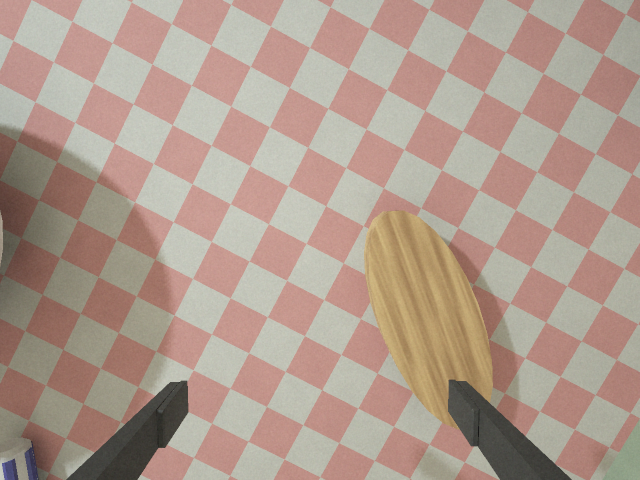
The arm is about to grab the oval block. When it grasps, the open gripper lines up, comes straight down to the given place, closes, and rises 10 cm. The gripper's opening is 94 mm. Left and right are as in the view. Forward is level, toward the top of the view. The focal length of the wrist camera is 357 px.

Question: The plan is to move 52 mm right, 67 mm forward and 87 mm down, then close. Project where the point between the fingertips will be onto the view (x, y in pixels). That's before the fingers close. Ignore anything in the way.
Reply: (405, 211)

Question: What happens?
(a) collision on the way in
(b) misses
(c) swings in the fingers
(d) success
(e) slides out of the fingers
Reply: e

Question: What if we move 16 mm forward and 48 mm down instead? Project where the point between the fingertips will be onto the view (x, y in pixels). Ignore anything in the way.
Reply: (318, 314)

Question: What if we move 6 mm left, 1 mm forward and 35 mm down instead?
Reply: (305, 355)

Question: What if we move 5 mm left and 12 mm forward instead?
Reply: (304, 364)

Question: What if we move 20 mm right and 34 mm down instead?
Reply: (361, 357)
